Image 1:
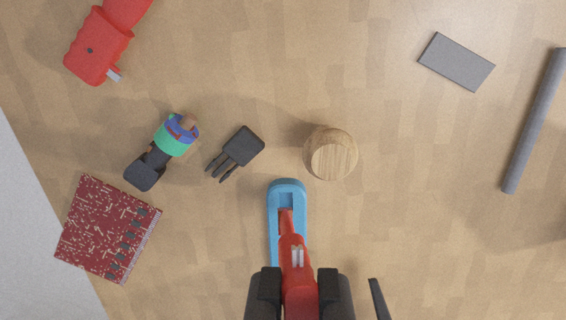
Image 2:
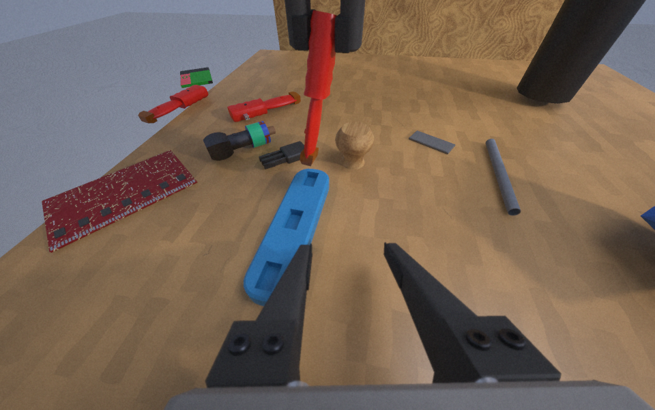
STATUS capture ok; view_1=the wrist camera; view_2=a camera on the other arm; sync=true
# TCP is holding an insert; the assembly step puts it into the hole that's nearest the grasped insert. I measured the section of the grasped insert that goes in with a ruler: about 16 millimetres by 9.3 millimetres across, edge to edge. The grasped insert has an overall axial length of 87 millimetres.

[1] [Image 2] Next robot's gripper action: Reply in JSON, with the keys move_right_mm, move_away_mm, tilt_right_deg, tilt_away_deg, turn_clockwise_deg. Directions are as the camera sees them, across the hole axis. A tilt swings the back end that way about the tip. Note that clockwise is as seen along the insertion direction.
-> {"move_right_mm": 0.2, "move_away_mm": -0.3, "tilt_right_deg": -11, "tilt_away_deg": -10, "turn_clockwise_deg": 0}
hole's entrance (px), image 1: [285, 202]
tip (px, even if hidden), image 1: [284, 216]
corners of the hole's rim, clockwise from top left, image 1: [278, 192], [292, 192], [293, 212], [279, 212]
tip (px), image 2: [308, 161]
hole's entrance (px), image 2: [310, 178]
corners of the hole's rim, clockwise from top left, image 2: [307, 171], [318, 172], [313, 186], [300, 184]
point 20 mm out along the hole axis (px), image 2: [308, 158]
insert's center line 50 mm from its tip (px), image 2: [317, 89]
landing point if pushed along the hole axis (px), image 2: [309, 178]
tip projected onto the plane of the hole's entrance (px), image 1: [285, 202]
